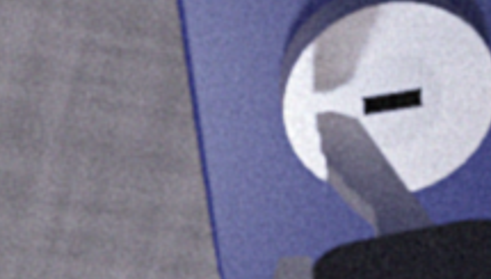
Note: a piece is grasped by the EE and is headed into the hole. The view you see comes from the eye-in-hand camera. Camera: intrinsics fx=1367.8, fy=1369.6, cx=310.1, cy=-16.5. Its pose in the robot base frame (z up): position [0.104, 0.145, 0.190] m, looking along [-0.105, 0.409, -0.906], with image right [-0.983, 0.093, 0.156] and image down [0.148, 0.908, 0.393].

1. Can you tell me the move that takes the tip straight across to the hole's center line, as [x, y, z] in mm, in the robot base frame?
[-9.4, 1.6, 0.0]
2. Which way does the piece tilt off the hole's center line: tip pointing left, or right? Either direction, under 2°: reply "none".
left
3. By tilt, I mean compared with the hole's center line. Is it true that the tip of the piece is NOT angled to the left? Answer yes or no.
no
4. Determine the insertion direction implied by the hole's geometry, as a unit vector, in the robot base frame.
[0.00, 0.00, -1.00]
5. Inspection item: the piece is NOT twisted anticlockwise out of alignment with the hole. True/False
True
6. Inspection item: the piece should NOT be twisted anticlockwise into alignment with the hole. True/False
False
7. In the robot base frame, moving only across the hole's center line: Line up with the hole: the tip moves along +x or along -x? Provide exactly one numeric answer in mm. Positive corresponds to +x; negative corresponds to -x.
-9.4
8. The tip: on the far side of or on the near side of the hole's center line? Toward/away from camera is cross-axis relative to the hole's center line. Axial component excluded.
near side
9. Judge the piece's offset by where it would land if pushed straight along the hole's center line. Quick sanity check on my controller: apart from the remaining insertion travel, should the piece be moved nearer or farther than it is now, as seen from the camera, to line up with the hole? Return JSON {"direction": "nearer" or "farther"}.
{"direction": "farther"}
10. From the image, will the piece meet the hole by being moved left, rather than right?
No
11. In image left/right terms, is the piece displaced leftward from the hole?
Yes
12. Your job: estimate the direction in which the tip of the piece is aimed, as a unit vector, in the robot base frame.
[0.14, 0.00, -0.99]
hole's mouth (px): (392, 101)
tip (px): (322, 118)
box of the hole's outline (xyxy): [360, 86, 423, 116]
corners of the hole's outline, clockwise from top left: (360, 96), (421, 86), (423, 107), (362, 116)
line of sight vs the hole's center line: 31°
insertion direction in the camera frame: [-0.16, -0.39, 0.91]
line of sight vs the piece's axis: 33°
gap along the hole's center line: 4.1 mm
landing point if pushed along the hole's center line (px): (317, 102)
